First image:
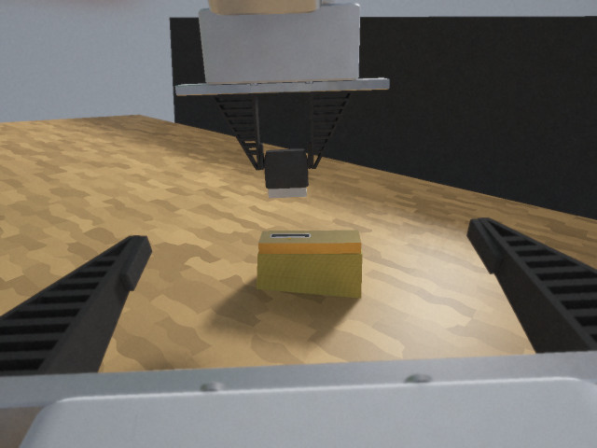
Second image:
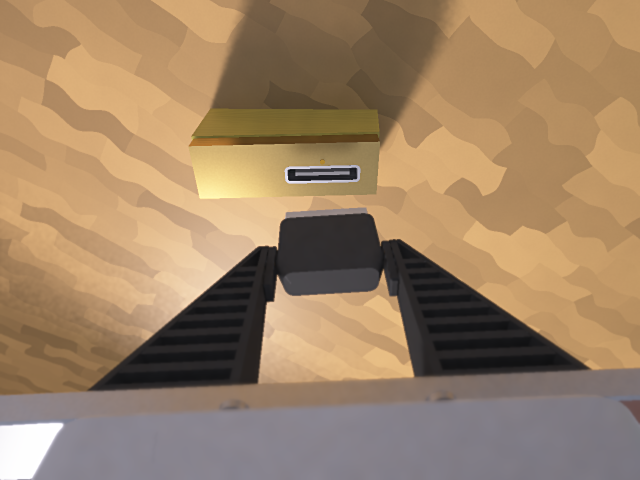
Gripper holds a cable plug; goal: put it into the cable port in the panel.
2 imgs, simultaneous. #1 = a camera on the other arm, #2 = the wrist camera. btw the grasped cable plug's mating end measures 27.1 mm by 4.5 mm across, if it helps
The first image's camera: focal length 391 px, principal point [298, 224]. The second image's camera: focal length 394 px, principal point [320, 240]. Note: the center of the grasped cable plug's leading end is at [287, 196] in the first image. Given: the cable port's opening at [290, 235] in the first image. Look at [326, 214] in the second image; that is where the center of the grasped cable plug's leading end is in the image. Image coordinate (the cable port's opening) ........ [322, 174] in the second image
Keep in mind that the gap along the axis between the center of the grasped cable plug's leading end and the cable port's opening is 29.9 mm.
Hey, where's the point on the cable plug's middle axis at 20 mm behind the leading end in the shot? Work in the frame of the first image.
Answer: [286, 168]

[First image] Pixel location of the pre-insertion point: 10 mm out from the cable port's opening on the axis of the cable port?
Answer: [289, 223]

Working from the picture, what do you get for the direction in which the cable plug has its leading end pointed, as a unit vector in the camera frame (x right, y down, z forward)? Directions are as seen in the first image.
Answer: [0.05, 0.94, 0.34]

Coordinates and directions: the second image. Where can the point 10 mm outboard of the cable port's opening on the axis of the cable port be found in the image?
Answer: [323, 186]

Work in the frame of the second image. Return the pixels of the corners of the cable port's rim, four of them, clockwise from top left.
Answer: [287, 169], [357, 167], [357, 179], [288, 181]

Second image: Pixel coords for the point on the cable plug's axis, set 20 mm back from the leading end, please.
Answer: [329, 252]

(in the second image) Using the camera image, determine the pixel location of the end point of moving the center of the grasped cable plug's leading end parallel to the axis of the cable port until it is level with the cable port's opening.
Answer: [324, 175]

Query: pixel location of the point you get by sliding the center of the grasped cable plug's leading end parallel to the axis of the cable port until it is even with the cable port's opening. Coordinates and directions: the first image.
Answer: [289, 235]

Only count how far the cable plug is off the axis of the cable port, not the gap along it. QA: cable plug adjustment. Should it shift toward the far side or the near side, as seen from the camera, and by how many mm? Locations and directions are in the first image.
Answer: Near side, 0.7 mm

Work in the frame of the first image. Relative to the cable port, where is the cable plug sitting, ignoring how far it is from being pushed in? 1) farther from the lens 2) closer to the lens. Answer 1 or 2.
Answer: 1

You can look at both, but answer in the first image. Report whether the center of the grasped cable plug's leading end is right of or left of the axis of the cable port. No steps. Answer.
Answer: left

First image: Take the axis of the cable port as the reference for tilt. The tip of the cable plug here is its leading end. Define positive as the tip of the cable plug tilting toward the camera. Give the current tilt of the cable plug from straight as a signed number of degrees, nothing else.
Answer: 2

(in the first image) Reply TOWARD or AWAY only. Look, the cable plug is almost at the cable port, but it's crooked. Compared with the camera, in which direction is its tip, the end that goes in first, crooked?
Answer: TOWARD

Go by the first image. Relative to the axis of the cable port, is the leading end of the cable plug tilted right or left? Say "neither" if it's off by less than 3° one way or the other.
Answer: neither

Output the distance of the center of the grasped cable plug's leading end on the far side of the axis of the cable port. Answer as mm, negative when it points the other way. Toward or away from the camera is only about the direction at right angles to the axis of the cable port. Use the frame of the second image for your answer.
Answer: 0.6
